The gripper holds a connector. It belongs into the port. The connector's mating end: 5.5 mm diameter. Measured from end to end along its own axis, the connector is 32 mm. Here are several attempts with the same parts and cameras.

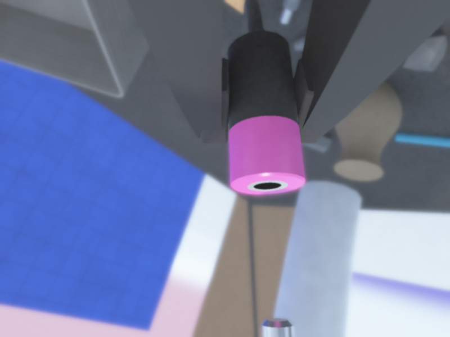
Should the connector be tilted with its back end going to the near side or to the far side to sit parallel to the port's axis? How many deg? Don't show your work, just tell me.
0.4 deg to the far side
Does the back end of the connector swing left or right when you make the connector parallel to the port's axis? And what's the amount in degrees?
0.2 deg left
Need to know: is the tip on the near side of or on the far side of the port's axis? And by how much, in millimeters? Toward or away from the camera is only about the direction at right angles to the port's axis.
0 mm
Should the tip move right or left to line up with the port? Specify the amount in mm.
0 mm
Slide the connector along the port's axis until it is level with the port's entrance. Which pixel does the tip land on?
(267, 185)

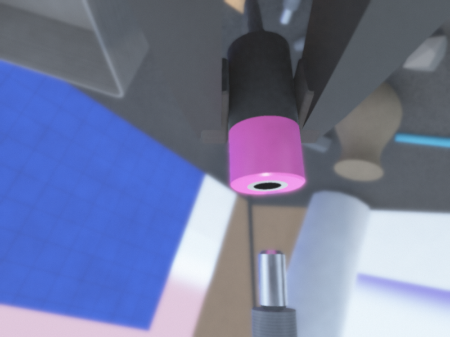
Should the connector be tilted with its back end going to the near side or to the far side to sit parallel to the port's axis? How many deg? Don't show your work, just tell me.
0.0 deg
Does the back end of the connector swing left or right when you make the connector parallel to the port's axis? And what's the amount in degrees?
1.8 deg right
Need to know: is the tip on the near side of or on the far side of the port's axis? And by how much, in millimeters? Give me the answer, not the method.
5 mm to the far side
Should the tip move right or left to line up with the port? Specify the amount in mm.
0 mm
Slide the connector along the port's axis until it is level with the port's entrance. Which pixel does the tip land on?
(267, 192)

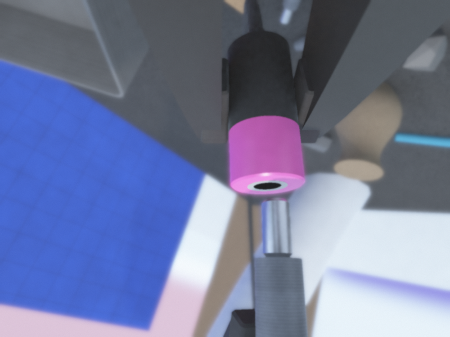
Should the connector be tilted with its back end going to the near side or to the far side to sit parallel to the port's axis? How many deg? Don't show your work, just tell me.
2.1 deg to the far side
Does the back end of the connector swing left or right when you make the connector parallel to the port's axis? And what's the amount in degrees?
1.8 deg right
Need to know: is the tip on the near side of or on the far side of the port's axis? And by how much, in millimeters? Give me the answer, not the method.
1 mm to the near side
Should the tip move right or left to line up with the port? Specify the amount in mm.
1 mm left
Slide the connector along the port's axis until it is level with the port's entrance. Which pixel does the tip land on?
(273, 183)

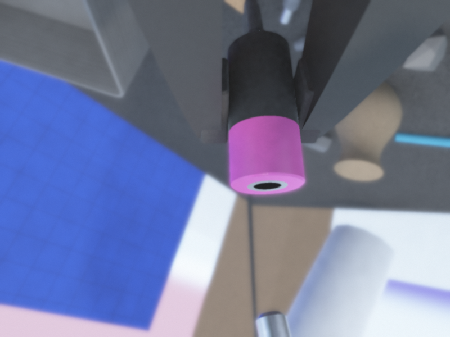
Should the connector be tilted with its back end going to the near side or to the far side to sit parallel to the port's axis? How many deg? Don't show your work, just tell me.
19.4 deg to the far side
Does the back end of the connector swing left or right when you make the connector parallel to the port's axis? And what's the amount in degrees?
10.1 deg left
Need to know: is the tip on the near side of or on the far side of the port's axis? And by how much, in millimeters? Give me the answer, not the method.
0 mm
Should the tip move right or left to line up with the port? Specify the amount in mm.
1 mm right
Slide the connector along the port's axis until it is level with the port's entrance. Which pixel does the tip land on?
(261, 185)

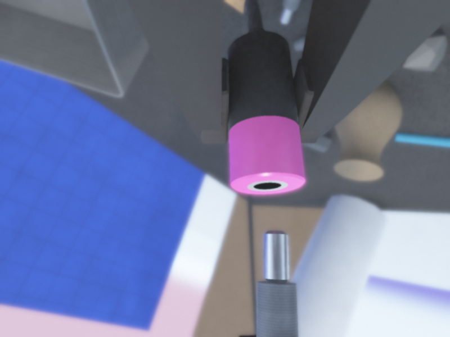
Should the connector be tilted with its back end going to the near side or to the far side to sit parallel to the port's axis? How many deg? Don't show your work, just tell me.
1.9 deg to the near side
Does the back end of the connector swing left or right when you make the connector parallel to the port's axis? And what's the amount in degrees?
3.5 deg right
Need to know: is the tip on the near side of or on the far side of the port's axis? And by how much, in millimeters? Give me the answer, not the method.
11 mm to the far side
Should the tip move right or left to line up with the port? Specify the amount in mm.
1 mm left
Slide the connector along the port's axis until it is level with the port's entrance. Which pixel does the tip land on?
(273, 197)

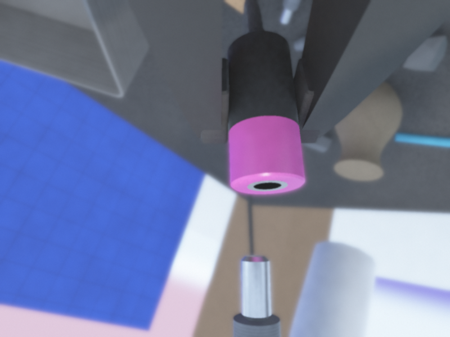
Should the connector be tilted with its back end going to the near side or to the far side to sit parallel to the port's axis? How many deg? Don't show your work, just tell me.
7.7 deg to the near side
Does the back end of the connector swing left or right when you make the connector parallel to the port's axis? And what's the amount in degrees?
2.0 deg right
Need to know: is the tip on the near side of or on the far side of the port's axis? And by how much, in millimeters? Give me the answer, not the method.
0 mm
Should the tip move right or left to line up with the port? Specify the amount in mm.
3 mm right
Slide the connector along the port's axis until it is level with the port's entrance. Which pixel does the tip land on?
(251, 186)

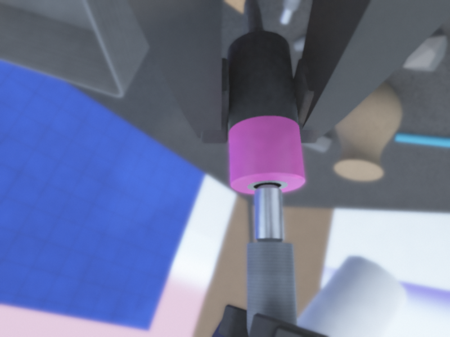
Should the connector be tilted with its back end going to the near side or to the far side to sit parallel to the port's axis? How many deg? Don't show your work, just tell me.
1.2 deg to the far side
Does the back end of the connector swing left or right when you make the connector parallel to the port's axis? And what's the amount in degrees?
2.3 deg right
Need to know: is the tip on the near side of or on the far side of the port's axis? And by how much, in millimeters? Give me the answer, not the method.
1 mm to the near side
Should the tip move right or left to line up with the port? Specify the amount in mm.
0 mm
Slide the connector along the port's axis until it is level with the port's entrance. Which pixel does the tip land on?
(267, 184)

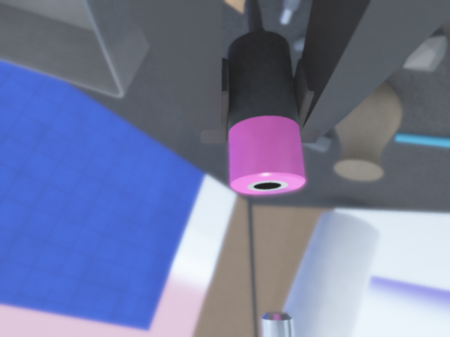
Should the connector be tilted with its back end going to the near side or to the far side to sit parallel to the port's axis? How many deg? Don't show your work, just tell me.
0.0 deg
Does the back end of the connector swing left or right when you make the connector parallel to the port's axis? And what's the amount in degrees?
0.0 deg
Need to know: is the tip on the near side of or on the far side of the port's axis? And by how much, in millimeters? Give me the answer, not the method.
0 mm
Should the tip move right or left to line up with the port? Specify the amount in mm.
0 mm
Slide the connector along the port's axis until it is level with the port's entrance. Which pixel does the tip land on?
(267, 185)
